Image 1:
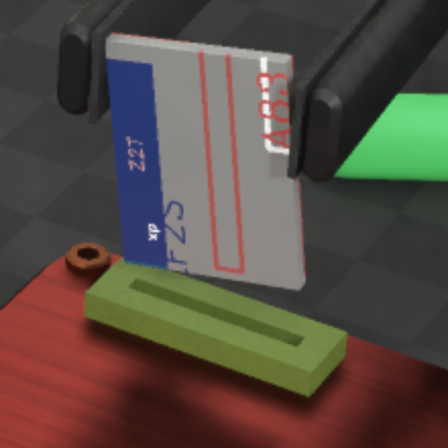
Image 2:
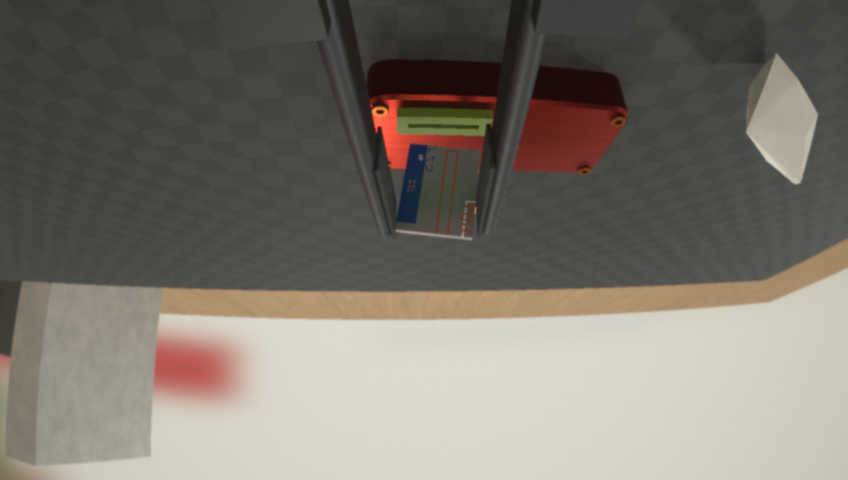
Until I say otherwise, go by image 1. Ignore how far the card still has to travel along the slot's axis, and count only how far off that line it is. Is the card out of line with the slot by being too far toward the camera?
Yes
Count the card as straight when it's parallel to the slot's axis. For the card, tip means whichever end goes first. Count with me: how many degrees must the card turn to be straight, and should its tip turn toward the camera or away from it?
4 degrees, away from the camera.
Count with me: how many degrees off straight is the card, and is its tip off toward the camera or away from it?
4 degrees, toward the camera.
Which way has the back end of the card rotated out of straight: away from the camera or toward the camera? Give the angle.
Away from the camera, 4°
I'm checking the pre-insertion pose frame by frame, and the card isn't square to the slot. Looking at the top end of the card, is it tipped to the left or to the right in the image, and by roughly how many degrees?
To the left, about 8°
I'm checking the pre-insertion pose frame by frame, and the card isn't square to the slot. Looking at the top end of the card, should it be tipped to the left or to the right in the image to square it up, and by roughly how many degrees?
To the right, about 8°
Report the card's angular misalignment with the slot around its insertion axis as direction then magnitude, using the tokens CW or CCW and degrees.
CCW 4
